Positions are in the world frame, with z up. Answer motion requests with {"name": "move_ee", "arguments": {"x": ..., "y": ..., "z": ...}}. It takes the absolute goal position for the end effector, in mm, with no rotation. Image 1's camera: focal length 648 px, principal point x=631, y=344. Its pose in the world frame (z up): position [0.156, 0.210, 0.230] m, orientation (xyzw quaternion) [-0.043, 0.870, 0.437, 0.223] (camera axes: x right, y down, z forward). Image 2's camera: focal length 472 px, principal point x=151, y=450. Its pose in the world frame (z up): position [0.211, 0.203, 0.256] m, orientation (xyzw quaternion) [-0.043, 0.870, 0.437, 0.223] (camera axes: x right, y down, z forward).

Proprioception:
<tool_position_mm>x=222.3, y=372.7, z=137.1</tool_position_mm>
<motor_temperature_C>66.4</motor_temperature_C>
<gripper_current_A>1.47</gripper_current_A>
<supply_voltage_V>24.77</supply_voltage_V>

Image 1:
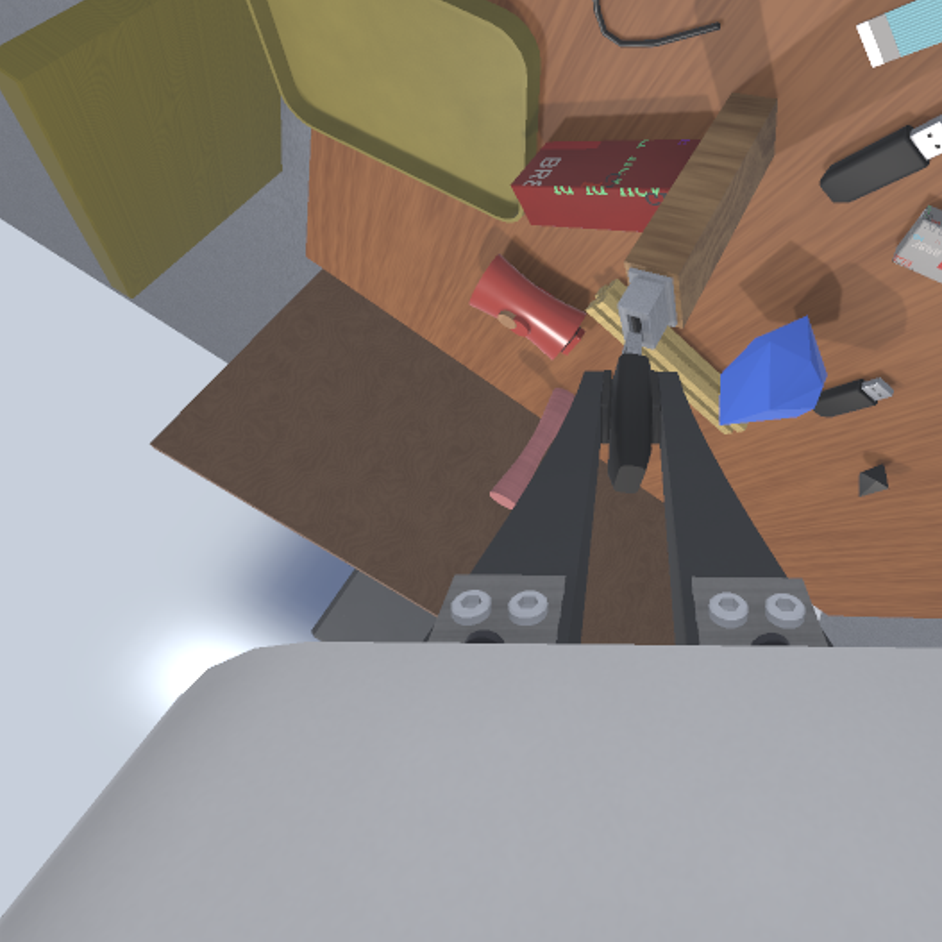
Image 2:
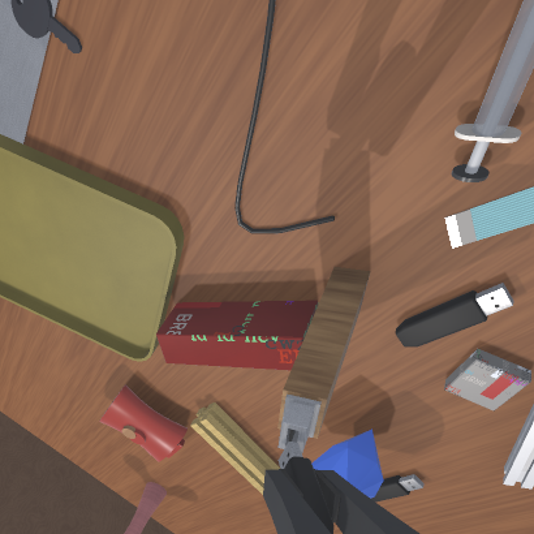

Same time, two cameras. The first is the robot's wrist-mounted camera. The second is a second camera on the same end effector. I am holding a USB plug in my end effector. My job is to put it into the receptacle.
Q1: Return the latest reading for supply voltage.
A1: 24.77 V
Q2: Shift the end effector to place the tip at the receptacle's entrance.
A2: {"name": "move_ee", "arguments": {"x": 222.2, "y": 368.9, "z": 132.5}}
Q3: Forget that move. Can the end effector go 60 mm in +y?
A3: {"name": "move_ee", "arguments": {"x": 222.3, "y": 432.7, "z": 137.1}}
